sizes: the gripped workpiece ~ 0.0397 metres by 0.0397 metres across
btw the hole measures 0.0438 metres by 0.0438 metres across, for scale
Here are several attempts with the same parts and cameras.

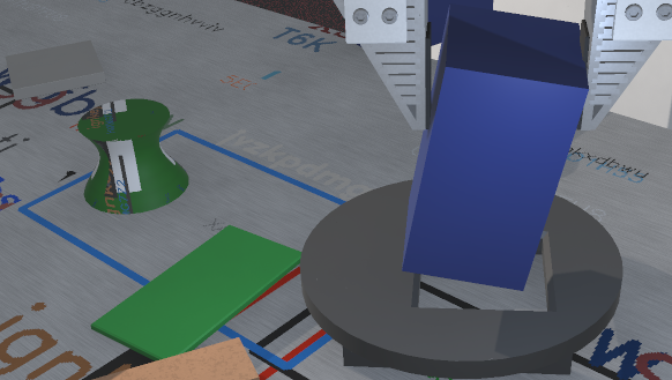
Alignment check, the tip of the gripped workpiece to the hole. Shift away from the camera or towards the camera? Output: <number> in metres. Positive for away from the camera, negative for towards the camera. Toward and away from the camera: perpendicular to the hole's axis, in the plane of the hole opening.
+0.0076
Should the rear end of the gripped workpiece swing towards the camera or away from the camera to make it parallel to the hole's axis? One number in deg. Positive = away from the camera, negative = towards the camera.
+4
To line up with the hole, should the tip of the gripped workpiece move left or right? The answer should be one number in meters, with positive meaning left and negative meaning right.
-0.0068
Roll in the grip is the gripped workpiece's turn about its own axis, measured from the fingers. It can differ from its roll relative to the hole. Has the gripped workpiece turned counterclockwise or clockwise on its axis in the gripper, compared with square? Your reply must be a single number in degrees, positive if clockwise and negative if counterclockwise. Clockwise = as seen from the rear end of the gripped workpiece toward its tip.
0
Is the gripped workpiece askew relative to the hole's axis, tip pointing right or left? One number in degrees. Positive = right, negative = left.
-10
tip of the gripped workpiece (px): (463, 242)
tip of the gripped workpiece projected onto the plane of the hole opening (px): (462, 279)
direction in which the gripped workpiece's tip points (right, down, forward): [-0.10, 0.76, 0.65]

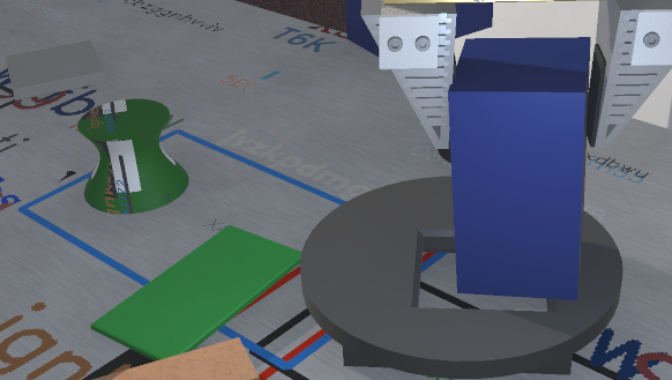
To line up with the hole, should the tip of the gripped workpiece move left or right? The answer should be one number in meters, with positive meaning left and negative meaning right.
+0.0134
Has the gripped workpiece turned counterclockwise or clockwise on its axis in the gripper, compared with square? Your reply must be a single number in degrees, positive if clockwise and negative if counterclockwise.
+12
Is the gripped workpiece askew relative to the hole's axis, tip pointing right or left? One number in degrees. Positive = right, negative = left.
+3
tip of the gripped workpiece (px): (521, 262)
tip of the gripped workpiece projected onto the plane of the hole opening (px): (521, 265)
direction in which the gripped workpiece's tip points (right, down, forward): [0.12, 0.82, 0.56]

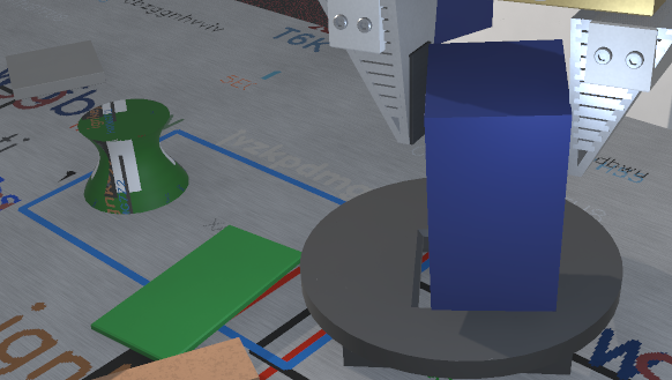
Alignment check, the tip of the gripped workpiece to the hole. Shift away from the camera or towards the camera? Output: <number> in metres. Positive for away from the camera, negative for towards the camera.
+0.0121
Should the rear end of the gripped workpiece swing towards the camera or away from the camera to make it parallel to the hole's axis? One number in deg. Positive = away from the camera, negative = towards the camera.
+7
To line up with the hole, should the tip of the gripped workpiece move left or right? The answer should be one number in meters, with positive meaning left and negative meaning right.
+0.0032
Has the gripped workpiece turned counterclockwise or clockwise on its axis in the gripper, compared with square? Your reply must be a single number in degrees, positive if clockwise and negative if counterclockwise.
-23
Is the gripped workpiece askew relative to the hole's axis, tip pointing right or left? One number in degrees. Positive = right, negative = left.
+1
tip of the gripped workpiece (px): (491, 268)
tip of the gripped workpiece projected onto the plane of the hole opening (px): (491, 288)
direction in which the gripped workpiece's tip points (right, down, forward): [0.11, 0.74, 0.66]

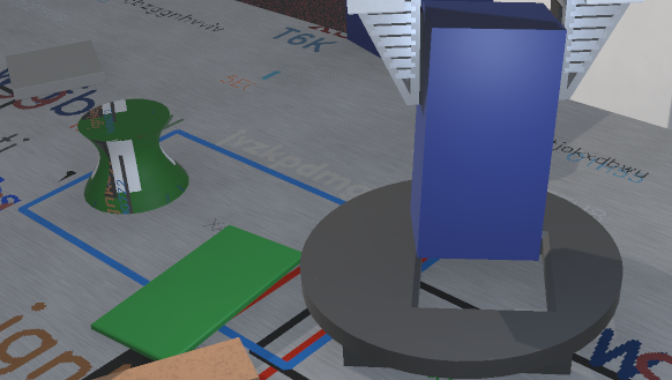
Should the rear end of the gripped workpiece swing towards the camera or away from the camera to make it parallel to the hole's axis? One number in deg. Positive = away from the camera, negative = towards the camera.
-10
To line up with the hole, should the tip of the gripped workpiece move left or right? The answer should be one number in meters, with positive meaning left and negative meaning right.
-0.0044
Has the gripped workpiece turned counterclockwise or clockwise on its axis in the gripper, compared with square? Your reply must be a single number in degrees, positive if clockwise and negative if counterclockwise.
0
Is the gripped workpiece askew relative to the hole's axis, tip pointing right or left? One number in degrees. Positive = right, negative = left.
-3
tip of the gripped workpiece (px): (470, 234)
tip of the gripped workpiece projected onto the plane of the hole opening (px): (469, 267)
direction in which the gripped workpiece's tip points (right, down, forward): [-0.01, 0.90, 0.43]

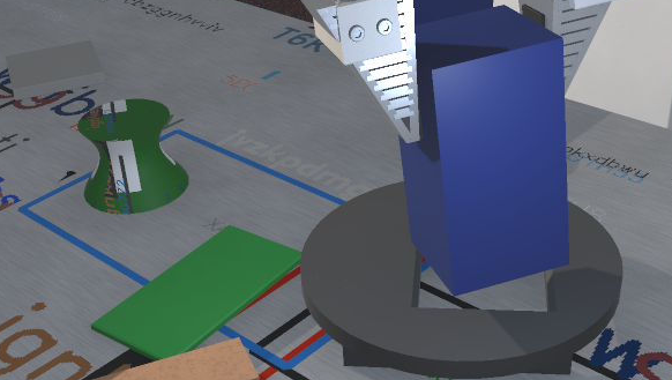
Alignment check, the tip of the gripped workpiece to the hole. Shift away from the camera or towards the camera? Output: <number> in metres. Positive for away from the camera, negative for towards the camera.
+0.0115
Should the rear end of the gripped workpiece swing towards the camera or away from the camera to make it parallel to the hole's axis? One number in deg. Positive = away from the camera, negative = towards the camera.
-4
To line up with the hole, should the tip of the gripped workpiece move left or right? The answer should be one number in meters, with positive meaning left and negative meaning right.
+0.0012
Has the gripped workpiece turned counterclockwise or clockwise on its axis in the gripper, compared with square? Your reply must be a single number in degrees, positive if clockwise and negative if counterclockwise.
0
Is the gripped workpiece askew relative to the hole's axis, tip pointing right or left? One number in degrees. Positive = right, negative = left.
+6
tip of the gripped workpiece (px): (486, 252)
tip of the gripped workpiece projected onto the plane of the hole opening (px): (485, 287)
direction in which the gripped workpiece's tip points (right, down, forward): [0.16, 0.85, 0.49]

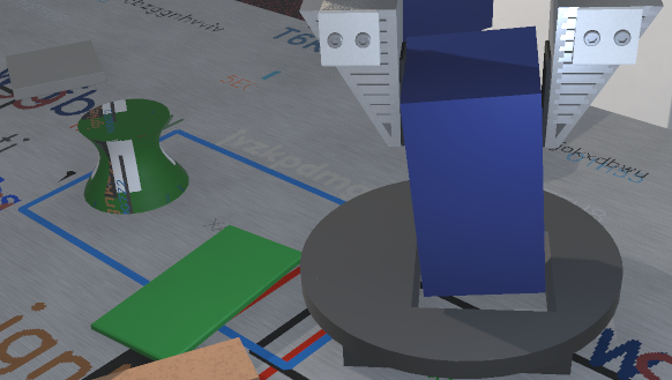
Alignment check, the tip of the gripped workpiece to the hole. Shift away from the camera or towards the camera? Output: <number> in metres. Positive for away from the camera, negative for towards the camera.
+0.0035
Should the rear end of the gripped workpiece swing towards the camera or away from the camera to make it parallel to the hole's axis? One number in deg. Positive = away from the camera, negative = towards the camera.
+6
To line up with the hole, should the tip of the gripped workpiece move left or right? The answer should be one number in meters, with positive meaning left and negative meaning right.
+0.0002
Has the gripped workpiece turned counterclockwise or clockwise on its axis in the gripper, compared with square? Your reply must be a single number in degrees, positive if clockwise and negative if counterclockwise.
0
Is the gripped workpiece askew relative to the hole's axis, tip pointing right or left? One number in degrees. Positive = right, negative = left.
+5
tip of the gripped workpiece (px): (483, 256)
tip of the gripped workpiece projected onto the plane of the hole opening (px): (483, 273)
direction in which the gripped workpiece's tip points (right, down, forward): [0.17, 0.76, 0.63]

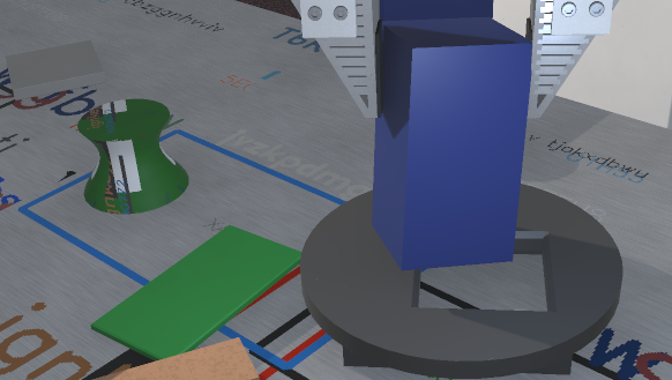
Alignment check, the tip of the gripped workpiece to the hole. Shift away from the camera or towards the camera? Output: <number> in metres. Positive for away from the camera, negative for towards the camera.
-0.0075
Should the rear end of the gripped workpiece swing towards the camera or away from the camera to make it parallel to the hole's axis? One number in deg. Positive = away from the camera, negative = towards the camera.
-10
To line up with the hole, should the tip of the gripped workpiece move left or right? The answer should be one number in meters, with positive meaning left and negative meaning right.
-0.0154
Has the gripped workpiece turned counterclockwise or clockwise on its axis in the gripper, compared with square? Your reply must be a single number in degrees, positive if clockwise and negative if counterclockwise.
-20
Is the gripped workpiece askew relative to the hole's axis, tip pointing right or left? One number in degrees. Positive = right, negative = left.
-3
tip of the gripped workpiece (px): (439, 242)
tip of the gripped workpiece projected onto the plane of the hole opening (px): (439, 254)
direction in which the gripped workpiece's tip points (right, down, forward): [0.00, 0.91, 0.42]

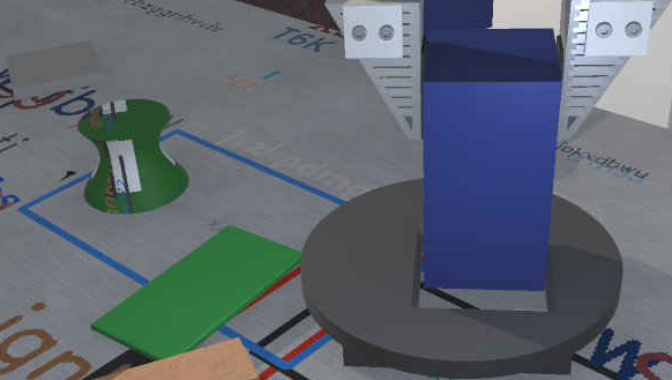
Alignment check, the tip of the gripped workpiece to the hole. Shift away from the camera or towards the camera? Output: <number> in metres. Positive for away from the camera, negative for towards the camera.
0.0000
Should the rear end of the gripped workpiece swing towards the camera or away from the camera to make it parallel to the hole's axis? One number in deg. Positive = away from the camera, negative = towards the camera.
0
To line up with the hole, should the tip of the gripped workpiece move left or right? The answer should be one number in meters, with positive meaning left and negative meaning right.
0.0000
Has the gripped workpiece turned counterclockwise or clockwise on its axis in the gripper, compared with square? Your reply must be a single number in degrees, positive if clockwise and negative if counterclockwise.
0
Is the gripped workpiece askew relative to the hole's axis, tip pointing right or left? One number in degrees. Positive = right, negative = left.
0
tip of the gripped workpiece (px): (483, 255)
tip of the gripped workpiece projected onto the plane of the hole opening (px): (482, 267)
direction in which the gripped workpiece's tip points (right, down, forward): [0.07, 0.82, 0.57]
